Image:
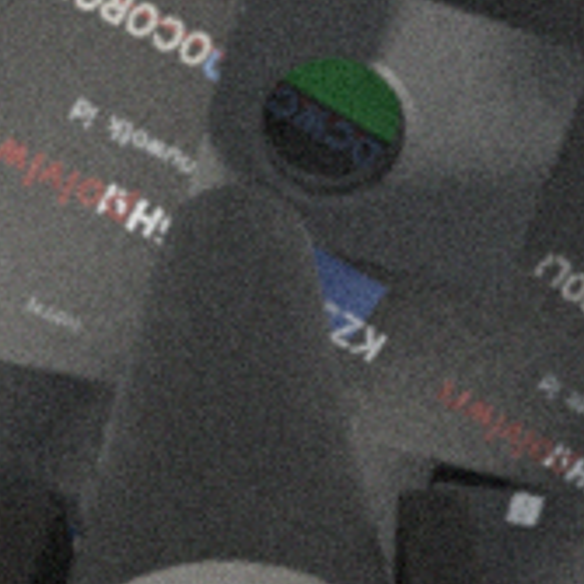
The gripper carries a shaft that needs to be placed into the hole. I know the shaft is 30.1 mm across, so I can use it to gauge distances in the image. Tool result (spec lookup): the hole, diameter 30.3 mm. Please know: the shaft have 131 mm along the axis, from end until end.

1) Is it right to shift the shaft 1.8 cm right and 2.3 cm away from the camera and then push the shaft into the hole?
No. That move goes the wrong way. Swing the shaft's rear end 3° left and 4° away from the camera, pivoting on its leading end. Shift the shaft 1.8 cm right and 2.3 cm towards the camera. Then guide it straight in.
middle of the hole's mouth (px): (333, 129)
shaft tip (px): (235, 257)
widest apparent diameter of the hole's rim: 147 px
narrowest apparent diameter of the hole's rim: 138 px
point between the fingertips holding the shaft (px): (235, 574)
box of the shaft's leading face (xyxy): [159, 184, 311, 327]
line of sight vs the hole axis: 13°
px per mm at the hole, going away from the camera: 4.6
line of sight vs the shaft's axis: 16°
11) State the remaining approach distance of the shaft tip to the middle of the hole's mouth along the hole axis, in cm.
Unclear when looking along the axis: about 0.1 to 2.4 cm. A look from the side would settle it.
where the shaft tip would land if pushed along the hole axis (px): (240, 226)
